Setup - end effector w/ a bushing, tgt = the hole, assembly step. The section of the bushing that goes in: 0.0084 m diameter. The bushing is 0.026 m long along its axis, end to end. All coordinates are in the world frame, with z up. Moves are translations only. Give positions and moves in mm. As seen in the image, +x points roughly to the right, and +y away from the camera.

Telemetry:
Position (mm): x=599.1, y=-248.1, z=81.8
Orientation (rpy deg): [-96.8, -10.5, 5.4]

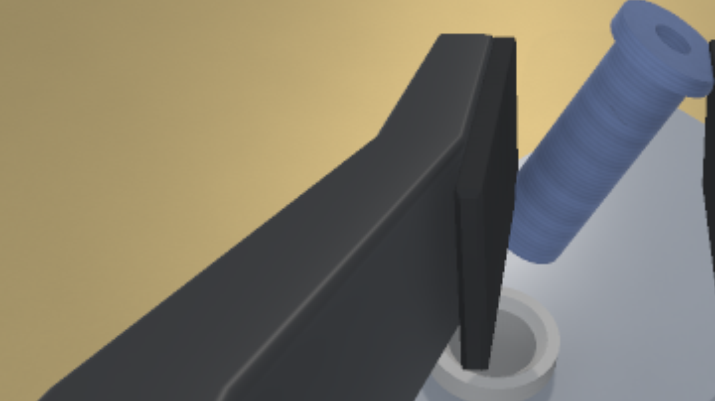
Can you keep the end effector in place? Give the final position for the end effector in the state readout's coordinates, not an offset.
x=599.1, y=-248.1, z=81.8
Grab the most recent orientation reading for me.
[-96.8, -10.5, 5.4]
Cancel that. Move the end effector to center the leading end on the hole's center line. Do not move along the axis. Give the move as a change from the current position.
x=-0.8, y=-4.8, z=0.0
